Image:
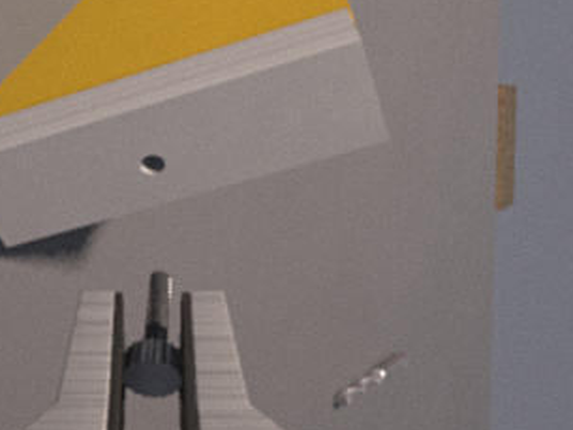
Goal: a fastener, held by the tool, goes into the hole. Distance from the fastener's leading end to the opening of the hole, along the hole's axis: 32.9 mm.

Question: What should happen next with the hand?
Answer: Tilt the fastener's rear end 5° right, pivoting on its tip. Move the fastener 1 mm left and 3 mm away from the camera. Then push it straight in.
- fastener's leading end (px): [161, 276]
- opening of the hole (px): [152, 164]
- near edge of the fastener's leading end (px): [161, 269]
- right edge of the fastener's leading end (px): [172, 277]
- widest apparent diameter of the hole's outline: 25 px
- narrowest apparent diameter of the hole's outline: 19 px
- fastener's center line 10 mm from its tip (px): [156, 325]
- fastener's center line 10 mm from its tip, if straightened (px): [161, 325]
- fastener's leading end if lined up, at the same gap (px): [152, 289]
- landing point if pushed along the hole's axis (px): [159, 153]
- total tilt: 5°
